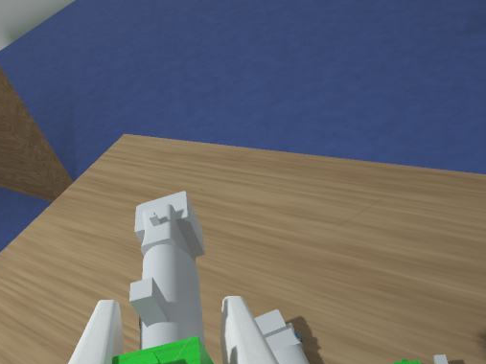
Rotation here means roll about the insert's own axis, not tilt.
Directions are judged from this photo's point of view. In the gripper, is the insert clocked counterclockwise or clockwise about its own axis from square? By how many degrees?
19.4 degrees counterclockwise
